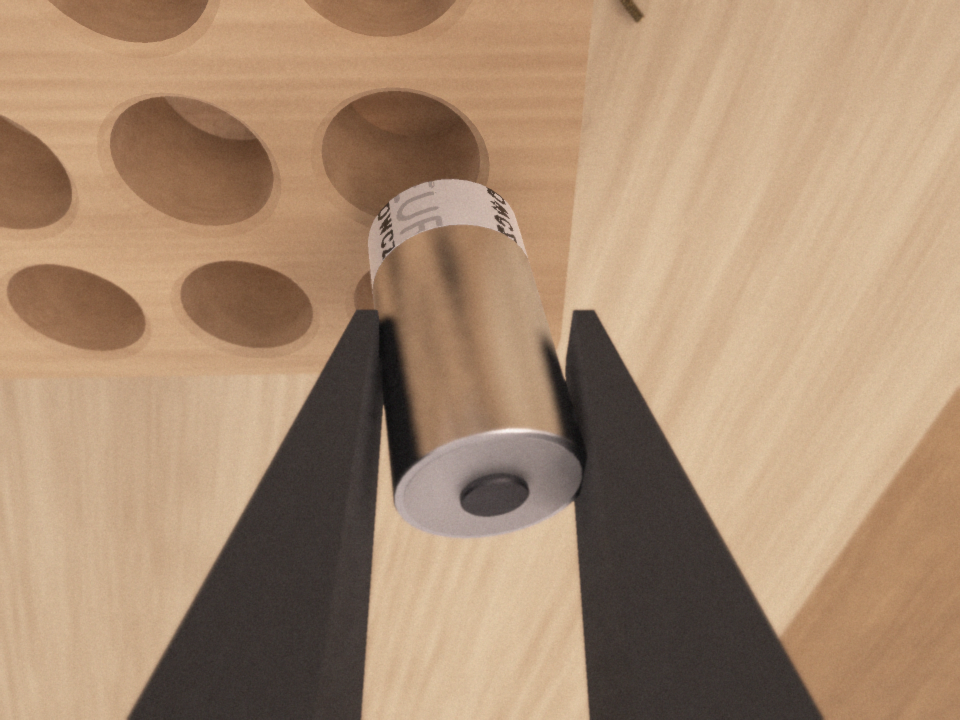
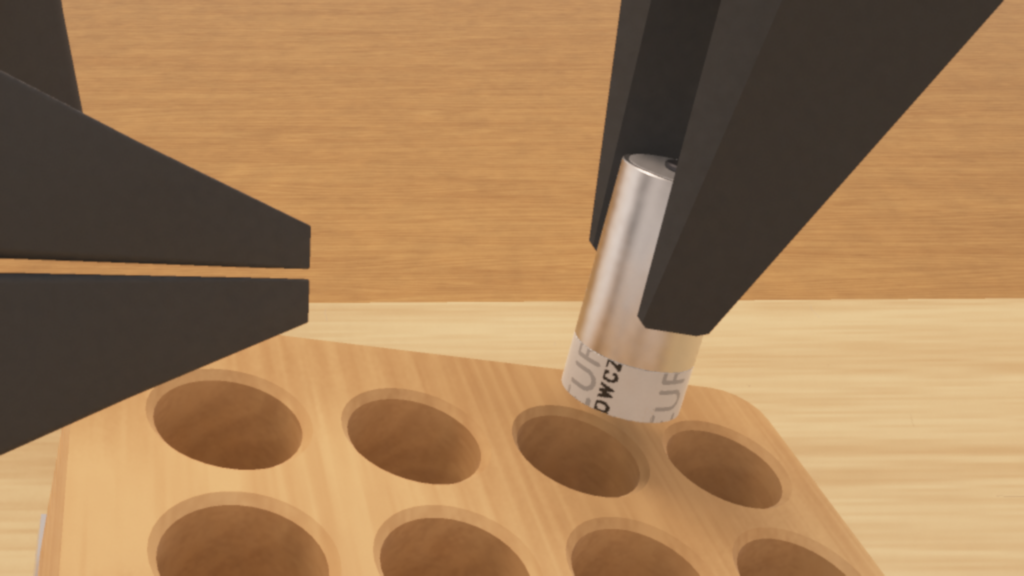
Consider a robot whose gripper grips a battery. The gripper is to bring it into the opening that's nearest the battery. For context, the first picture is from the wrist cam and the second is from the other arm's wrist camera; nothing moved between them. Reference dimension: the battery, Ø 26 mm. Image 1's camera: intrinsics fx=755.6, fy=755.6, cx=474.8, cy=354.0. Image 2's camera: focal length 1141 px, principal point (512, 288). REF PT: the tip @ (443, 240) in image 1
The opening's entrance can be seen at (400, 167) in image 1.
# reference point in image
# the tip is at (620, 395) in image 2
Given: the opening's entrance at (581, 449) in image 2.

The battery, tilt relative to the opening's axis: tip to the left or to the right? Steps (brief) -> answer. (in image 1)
Tip at (443, 240)
50 mm back along its center line: (493, 491)
If it were straight, that would be at (433, 502)
The difference has a component of 58.2 px to the right
At about 7.66 px/mm, that's 58.2 / 7.66 = 7.6 mm
Its back end leans asin(7.6 / 50) = 9° that way, so its tip points to the left
Answer: Left

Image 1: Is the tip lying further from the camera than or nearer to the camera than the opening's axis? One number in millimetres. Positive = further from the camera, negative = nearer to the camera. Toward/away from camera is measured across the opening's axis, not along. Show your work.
Image 1: tip at (443, 240), opening at (400, 167)
Image 2: tip at (620, 395), opening at (581, 449)
Let g be the gap along the axis, d the offset away from image 1's camera, and s the offset to the right in image 1
s ≈ 8.2 mm
In image 1 it looks 11.3 mm out along the axis: 0.61 g + 0.79 d - 0.04 s = 11.3
In image 2 it looks 3.1 mm across the axis (right is positive): 0.91 d - 0.42 s = 3.1
Solving: g = 9.7 mm, d = 7.2 mm
Answer: +7.2

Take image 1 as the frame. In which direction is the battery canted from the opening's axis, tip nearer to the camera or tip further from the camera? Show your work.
If it were straight, the battery would be seen about 43° from end-on
It's seen about 41° from end-on
Its back end leans 43 - 41 = 2° nearer to the camera, so its tip points further from the camera
Answer: Further

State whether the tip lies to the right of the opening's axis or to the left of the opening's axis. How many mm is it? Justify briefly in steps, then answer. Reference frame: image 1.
Tip at (443, 240), opening at (400, 167)
Gap along the axis ≈ 9.7 mm
Pushed straight in, it lands at (445, 204)
Its miss has a component of 46.6 px to the right
Scale that way ≈ 5.69 px/mm
Offset = 46.6 / 5.69 = 8.2 mm
Answer: 8.2 mm right
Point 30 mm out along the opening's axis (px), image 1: (388, 294)
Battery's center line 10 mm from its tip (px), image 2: (632, 353)
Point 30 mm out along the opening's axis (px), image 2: (632, 329)
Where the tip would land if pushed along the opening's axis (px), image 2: (604, 431)
